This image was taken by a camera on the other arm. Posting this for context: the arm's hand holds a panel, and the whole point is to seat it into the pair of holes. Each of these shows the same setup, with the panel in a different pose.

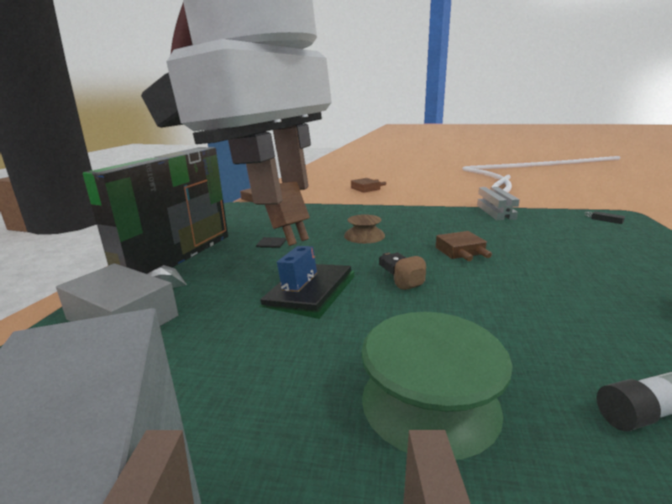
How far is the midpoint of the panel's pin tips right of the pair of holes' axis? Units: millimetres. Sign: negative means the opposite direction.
+4

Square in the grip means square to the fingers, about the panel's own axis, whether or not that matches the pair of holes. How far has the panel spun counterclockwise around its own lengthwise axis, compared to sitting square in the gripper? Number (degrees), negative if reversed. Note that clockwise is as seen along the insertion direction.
+1.5

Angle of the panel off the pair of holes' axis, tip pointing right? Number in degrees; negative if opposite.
+10.2

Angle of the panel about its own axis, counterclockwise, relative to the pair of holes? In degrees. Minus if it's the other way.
+0.2

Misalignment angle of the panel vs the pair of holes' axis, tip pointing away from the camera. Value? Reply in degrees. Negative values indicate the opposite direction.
-18.1

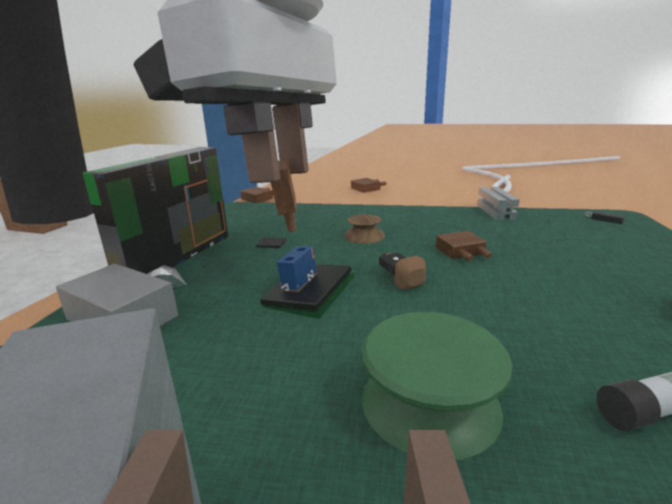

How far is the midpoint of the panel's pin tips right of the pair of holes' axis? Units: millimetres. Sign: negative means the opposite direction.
+1

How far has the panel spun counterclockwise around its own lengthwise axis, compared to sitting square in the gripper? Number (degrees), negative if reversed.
+27.9

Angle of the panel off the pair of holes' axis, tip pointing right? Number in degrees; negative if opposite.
+3.0

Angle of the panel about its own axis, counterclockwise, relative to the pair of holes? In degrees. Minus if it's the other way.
+27.9

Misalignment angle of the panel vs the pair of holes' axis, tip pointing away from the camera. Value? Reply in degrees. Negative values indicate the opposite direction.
+4.0

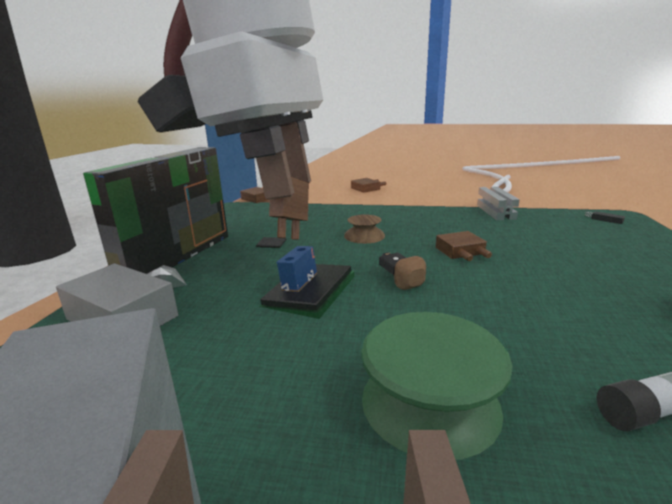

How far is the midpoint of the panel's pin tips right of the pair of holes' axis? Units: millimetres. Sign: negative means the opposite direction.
-3

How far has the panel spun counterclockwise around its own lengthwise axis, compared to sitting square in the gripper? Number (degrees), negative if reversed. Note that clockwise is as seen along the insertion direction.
-13.5

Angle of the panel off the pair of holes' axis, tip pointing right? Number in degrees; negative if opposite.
-11.9

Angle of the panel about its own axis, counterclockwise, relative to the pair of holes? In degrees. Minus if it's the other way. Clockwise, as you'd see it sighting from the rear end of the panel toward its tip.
-3.4

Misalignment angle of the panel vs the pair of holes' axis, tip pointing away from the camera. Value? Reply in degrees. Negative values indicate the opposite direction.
-20.2

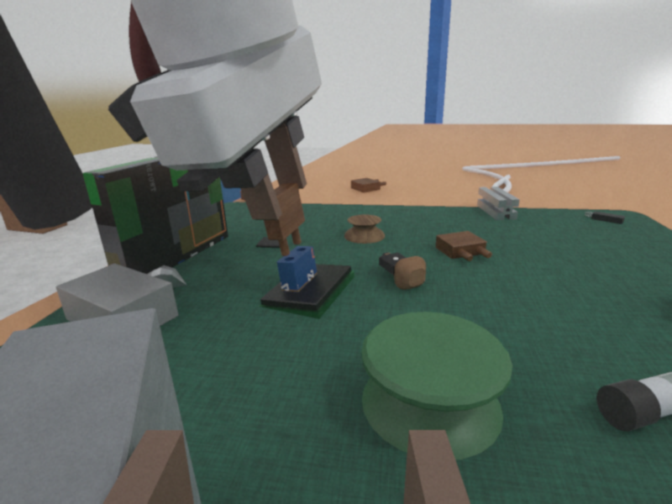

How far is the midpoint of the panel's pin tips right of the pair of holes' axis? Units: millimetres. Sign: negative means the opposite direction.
-2

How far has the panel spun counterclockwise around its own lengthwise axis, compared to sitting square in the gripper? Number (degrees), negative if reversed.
0.0

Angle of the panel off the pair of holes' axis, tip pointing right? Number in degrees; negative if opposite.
+2.8

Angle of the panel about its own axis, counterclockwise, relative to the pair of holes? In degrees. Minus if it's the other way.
0.0

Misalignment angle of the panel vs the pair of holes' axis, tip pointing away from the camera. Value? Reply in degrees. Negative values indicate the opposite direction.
+4.7

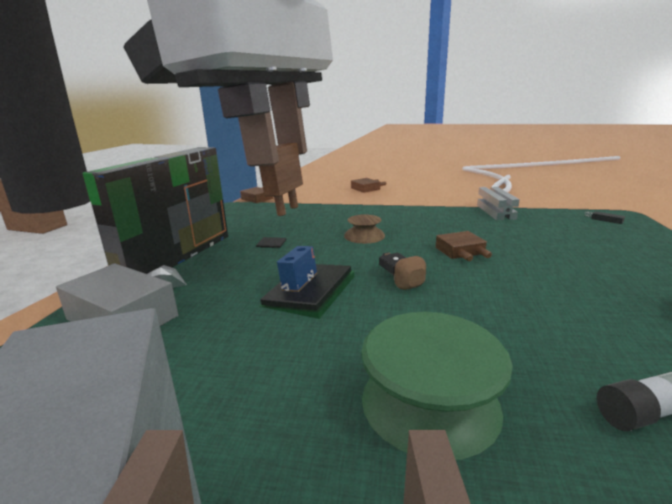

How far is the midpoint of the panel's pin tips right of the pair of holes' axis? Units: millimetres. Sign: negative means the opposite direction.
0

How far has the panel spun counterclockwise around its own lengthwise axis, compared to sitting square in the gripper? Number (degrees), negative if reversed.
0.0

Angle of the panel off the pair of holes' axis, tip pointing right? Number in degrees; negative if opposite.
0.0

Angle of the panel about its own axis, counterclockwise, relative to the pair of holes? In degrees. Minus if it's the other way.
0.0

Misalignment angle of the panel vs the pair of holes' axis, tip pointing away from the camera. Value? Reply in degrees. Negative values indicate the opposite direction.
0.0
